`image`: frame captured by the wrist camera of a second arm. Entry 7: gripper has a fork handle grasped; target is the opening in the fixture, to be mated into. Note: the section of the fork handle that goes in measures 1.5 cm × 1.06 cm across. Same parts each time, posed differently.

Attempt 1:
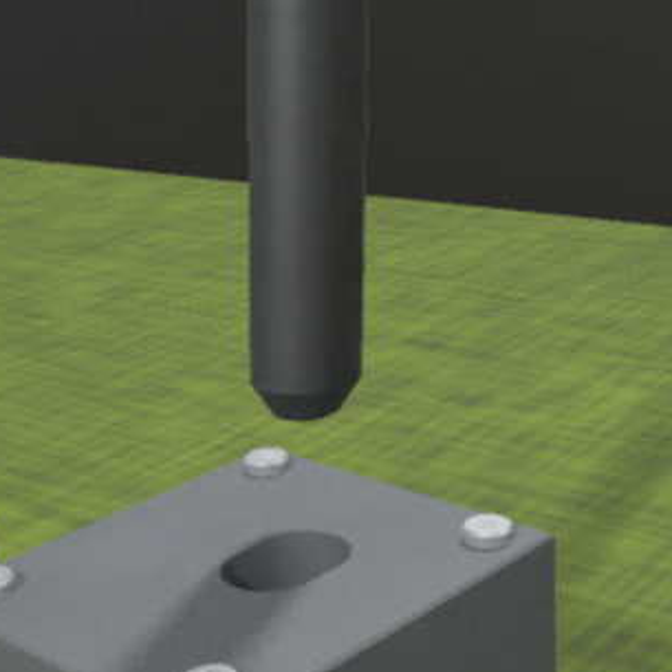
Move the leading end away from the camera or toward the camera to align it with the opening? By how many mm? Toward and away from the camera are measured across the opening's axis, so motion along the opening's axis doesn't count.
Toward, 11 mm

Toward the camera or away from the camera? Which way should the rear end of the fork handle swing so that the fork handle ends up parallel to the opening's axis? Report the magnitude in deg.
Toward, 4°

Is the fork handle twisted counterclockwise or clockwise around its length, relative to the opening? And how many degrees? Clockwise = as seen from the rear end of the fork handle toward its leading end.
Counterclockwise, 11°

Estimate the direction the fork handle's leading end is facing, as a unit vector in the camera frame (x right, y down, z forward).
[-0.02, 0.96, 0.28]

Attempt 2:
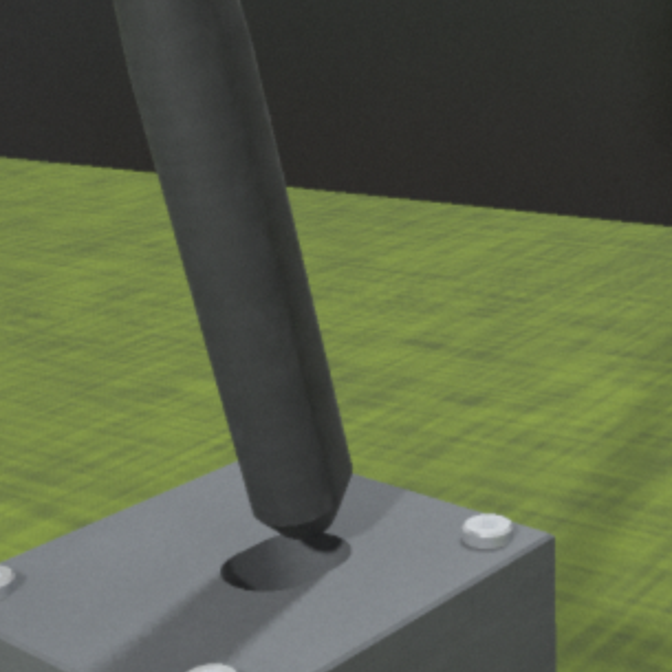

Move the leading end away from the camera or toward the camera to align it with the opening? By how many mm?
Toward, 5 mm

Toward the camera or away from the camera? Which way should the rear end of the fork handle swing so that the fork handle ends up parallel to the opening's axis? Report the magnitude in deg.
Away, 9°

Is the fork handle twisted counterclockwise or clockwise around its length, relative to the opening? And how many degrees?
Counterclockwise, 26°

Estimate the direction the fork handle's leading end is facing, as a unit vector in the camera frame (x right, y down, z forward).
[0.19, 0.86, 0.48]

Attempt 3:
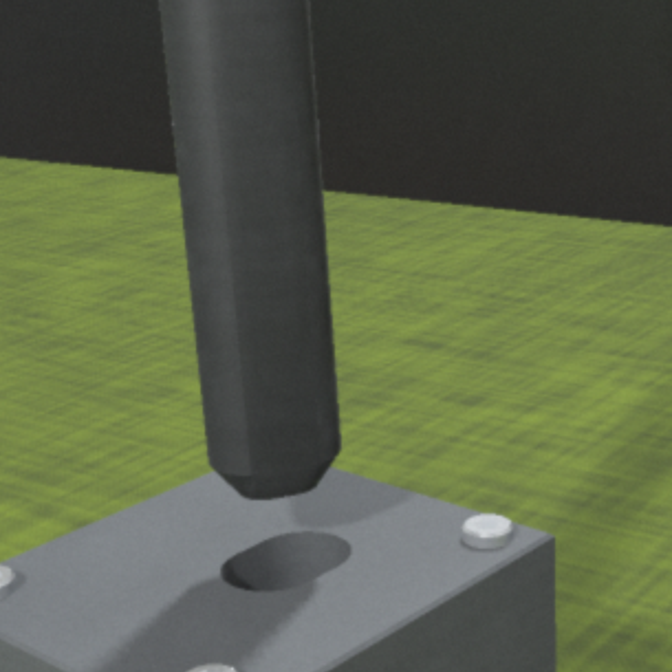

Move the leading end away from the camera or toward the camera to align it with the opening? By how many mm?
0 mm

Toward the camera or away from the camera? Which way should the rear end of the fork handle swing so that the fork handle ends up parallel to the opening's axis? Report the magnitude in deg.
Toward, 1°

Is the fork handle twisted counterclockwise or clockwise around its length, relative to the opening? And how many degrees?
Clockwise, 30°

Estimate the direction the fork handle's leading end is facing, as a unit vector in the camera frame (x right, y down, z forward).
[0.06, 0.94, 0.34]

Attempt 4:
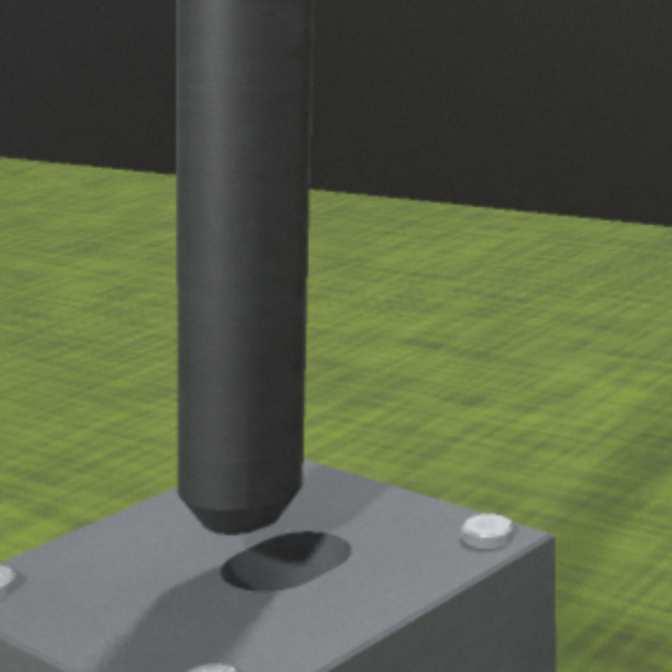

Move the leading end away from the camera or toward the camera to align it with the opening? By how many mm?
Away, 1 mm

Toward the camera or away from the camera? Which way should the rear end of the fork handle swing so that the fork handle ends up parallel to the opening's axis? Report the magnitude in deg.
Toward, 3°

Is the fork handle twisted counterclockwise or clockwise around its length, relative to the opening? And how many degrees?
0°

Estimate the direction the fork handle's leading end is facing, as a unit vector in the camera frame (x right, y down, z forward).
[-0.04, 0.96, 0.29]

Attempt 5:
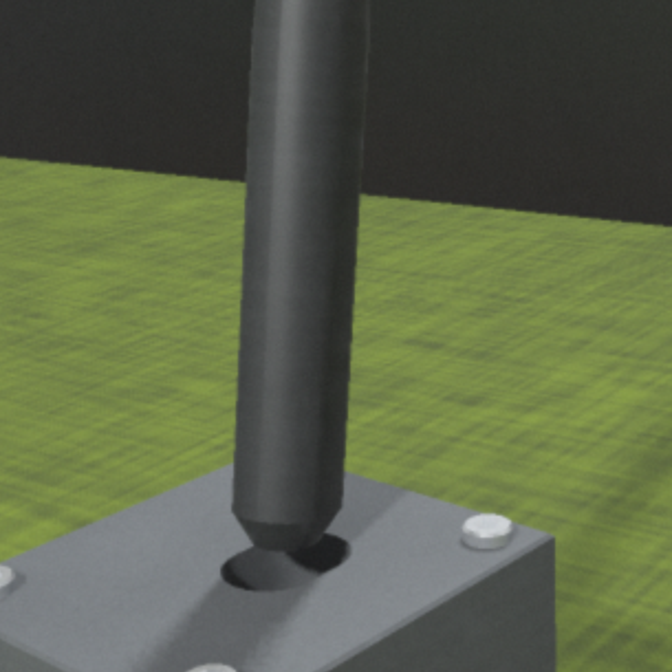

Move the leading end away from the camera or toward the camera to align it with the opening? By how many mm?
Toward, 1 mm

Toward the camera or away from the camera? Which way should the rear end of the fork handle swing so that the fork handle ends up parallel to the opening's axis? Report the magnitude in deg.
Toward, 9°

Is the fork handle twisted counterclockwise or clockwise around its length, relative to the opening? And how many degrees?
Counterclockwise, 19°

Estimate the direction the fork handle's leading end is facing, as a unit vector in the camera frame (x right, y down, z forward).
[-0.06, 0.98, 0.18]

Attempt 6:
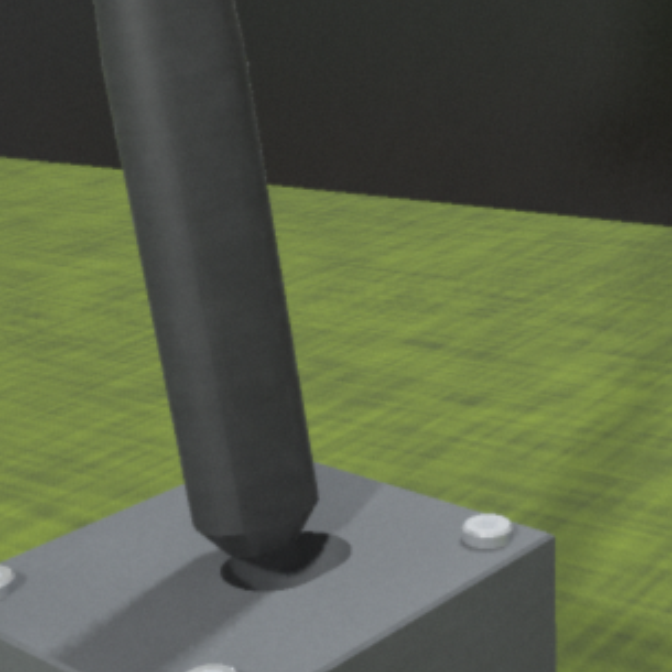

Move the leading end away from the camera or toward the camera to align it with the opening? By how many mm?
Toward, 3 mm

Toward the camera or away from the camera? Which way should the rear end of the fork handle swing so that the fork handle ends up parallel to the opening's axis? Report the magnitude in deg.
Toward, 1°

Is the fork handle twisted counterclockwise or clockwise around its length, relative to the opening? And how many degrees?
Clockwise, 18°

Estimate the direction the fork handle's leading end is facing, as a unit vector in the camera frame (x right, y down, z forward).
[0.14, 0.93, 0.33]

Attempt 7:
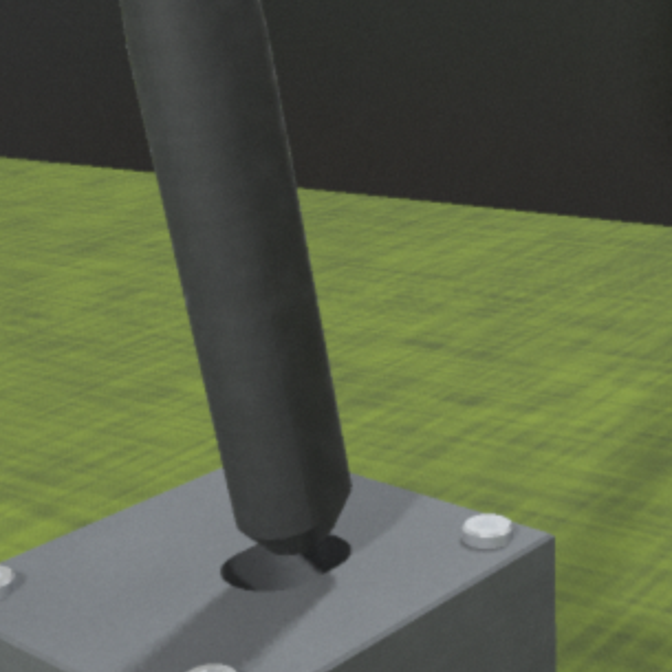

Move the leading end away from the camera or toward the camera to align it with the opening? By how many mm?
Away, 2 mm

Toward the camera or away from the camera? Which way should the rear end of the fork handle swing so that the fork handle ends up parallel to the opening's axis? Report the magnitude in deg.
Away, 6°

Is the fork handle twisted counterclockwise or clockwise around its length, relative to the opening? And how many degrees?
Counterclockwise, 10°

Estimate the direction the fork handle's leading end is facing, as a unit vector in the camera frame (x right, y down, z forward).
[0.15, 0.89, 0.44]

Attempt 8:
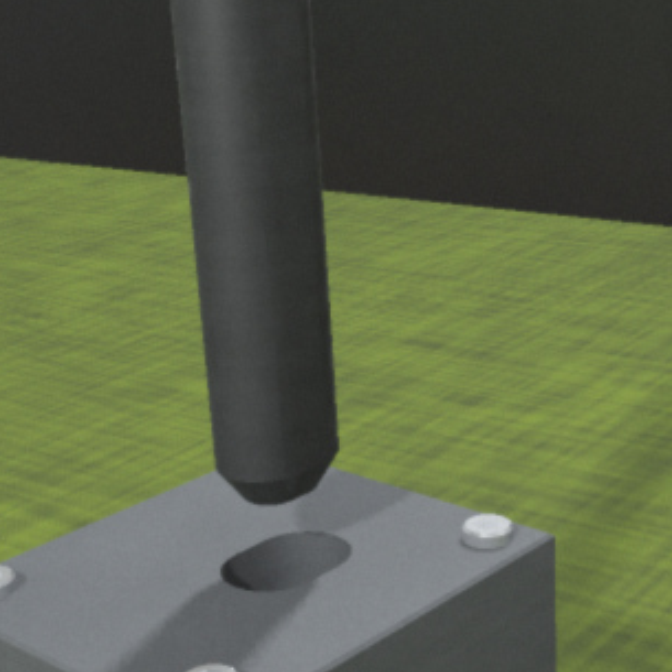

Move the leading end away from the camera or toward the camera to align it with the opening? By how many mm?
0 mm

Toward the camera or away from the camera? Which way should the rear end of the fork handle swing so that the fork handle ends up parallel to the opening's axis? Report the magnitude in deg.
0°

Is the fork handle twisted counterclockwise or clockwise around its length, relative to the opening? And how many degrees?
0°

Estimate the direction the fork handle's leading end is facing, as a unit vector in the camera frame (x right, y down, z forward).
[0.05, 0.94, 0.34]
